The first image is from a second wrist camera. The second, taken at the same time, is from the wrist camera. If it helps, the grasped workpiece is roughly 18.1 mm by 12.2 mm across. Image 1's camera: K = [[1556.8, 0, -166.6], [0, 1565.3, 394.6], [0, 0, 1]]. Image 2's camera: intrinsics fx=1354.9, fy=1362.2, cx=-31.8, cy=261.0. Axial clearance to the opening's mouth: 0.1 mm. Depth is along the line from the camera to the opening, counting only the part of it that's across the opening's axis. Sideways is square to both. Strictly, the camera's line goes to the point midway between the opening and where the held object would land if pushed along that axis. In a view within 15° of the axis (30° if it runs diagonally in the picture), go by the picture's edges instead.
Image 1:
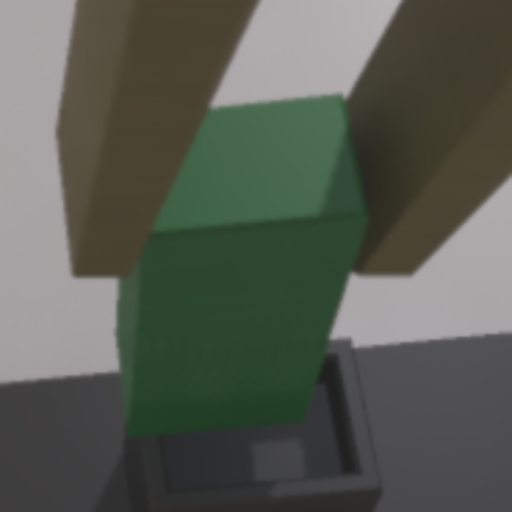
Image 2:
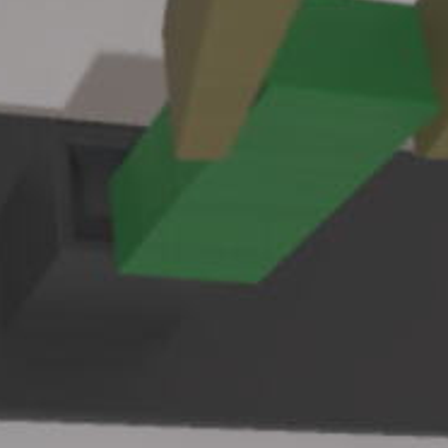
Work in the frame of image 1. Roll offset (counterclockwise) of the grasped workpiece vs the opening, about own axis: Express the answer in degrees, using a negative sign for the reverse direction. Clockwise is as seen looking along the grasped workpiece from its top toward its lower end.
-1
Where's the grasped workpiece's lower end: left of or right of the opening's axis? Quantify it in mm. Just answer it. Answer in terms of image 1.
5.6 mm left
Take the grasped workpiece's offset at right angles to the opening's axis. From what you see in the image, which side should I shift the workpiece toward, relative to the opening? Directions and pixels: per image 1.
The right
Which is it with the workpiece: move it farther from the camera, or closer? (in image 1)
Move it closer to the camera, 3.8 mm.
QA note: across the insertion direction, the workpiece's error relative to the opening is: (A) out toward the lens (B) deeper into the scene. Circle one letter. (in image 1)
B
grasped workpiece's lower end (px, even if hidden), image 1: x=206, y=379
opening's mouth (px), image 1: x=252, y=422
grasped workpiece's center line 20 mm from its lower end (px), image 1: x=222, y=289
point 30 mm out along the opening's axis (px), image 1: x=287, y=284
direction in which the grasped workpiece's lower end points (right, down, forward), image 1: [0.14, 0.42, 0.90]
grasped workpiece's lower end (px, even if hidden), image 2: x=181, y=234
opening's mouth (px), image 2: x=146, y=193
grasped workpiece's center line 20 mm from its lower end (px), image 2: x=250, y=155
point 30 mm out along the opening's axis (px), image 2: x=248, y=60
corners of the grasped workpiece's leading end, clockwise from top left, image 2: x=112, y=187, x=240, y=199, x=251, y=281, x=119, y=271
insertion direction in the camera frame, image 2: [-0.24, 0.42, 0.88]
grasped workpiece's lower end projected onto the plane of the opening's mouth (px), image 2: x=181, y=234
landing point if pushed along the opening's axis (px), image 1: x=206, y=379
